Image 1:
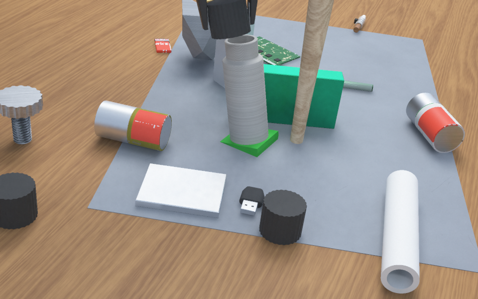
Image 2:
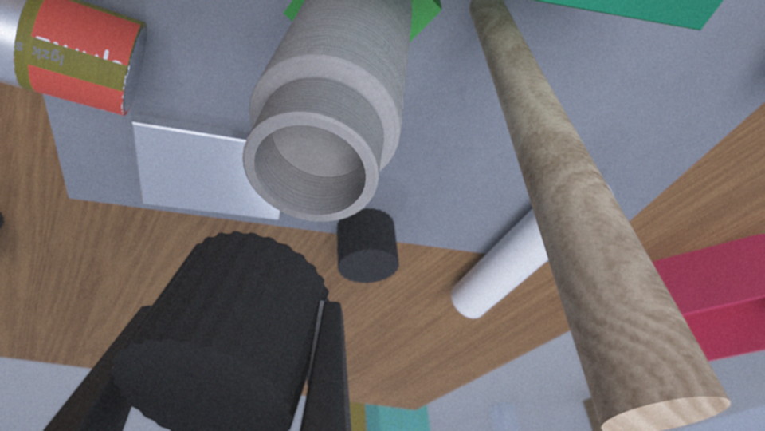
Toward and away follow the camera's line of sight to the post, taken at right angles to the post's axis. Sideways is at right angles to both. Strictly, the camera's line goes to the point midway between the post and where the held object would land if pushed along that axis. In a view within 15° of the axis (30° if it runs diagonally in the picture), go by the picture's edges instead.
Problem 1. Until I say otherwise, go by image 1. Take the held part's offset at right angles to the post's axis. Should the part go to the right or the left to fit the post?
It should go to the right.
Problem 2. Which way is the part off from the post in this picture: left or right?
left
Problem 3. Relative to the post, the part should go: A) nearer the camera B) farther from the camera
B
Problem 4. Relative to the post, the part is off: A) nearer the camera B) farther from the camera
A
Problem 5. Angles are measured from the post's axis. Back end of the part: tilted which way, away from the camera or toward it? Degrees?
Away from the camera, 5°
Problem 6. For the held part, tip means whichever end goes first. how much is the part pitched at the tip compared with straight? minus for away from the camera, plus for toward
+5°
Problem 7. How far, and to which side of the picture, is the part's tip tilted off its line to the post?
5° to the right
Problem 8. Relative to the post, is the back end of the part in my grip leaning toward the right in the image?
No
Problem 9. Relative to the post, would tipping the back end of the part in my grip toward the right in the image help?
Yes
